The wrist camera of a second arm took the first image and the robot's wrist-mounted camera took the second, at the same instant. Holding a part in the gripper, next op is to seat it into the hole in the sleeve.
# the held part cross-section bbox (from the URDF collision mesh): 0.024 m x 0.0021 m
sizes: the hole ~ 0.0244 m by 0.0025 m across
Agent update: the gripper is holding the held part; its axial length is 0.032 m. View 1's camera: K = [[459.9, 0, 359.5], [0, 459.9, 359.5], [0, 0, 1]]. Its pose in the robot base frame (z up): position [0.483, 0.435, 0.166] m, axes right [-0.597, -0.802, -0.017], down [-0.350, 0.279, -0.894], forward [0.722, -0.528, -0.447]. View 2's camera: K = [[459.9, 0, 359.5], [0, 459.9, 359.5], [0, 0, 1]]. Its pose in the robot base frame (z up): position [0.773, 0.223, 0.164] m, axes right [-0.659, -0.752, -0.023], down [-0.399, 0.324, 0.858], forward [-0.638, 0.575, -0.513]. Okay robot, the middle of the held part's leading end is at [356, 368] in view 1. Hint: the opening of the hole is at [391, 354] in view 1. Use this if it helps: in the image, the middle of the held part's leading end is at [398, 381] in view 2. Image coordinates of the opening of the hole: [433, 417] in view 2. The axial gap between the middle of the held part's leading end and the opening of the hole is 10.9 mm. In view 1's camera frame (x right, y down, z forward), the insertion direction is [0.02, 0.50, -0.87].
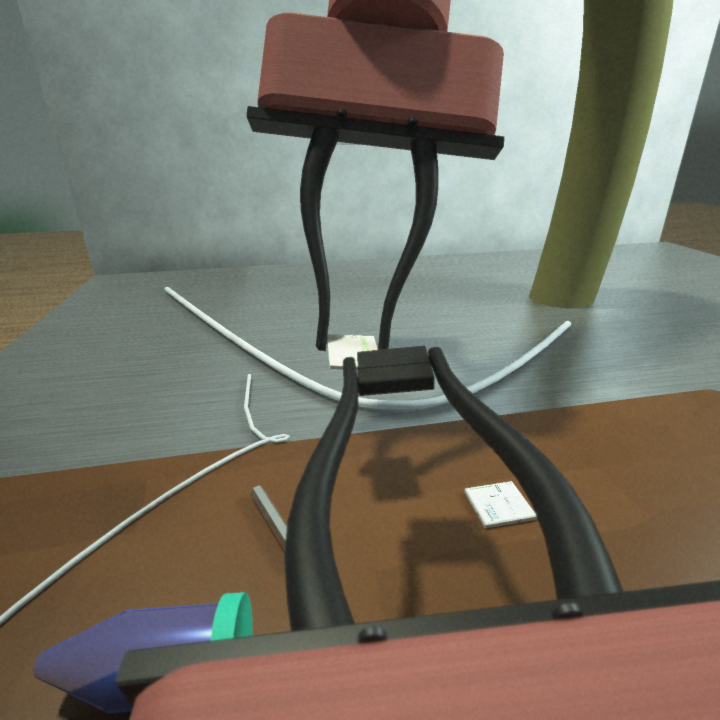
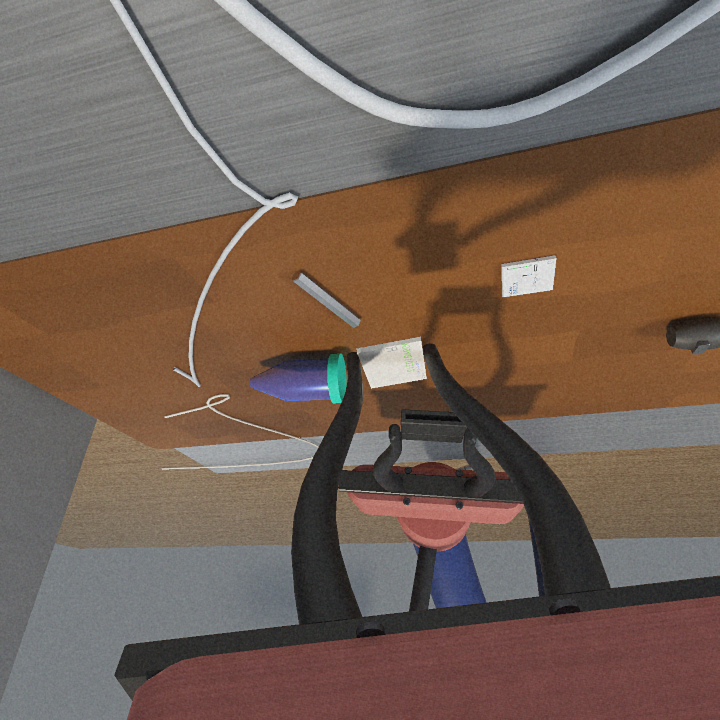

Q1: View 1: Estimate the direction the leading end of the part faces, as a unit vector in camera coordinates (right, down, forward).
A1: [0.11, 0.49, -0.87]
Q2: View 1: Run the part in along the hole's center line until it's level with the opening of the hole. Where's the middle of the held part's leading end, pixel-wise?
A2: [356, 381]
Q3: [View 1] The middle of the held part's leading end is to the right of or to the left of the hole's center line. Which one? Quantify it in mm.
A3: 16 mm left
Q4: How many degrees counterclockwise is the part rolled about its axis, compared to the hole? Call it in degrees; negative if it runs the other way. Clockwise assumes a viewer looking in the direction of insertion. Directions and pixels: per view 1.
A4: +11.3
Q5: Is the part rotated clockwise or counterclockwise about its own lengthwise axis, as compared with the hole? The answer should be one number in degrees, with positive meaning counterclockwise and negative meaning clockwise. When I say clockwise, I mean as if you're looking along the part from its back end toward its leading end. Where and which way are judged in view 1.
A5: +11.3
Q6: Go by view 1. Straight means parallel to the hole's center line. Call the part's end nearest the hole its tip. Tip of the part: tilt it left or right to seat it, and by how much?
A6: Left by 5.3°
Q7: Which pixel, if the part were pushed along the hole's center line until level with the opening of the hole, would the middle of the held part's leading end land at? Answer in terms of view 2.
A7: [399, 391]
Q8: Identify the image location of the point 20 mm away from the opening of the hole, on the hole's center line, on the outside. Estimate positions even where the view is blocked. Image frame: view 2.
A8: [435, 399]
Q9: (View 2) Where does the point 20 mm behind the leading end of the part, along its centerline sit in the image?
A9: [392, 359]
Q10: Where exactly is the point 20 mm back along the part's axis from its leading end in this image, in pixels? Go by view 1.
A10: [352, 347]
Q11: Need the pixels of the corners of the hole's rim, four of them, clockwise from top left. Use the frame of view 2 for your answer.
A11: [405, 413], [462, 416], [462, 421], [405, 418]
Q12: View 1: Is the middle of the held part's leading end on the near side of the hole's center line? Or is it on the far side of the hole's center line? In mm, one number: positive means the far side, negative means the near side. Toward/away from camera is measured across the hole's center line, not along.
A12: +12
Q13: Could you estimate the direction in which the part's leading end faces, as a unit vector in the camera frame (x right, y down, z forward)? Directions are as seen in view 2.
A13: [0.19, 0.47, 0.86]
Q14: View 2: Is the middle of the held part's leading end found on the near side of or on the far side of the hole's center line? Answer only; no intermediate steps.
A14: Far side
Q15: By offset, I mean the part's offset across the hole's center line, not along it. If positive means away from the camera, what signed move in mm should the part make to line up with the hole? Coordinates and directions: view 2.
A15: -12 mm
